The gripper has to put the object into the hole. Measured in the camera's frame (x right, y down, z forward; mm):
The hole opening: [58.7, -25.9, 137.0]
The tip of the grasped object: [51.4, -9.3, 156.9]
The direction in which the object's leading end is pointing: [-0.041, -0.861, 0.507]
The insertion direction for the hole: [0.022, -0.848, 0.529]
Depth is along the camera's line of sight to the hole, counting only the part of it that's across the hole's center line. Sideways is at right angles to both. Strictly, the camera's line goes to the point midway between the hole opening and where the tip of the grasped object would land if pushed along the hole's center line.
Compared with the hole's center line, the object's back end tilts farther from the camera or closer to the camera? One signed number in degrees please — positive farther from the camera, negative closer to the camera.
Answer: 3
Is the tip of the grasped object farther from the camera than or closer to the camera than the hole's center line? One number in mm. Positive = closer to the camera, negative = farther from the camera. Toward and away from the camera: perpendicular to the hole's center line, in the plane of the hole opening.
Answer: -20.3
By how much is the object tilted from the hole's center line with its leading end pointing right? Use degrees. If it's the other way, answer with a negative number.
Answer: -3
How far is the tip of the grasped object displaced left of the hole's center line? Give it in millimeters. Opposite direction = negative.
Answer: 17.2
